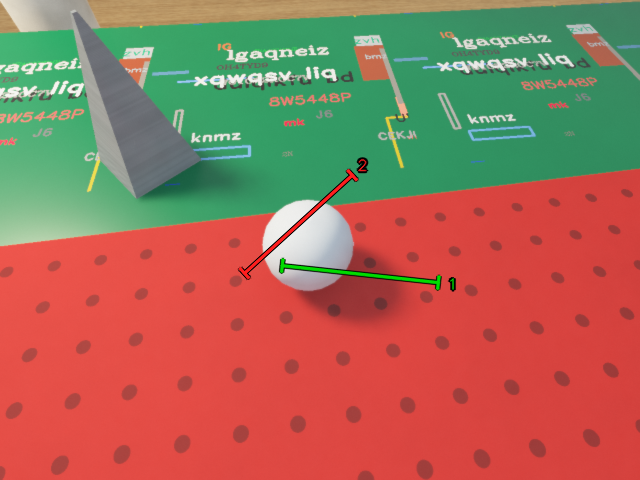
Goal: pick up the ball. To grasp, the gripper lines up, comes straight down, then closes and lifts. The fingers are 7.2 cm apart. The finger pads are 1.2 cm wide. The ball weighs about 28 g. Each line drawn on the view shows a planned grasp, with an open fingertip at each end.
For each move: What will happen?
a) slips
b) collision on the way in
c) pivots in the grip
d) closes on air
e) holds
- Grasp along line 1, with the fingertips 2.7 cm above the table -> b
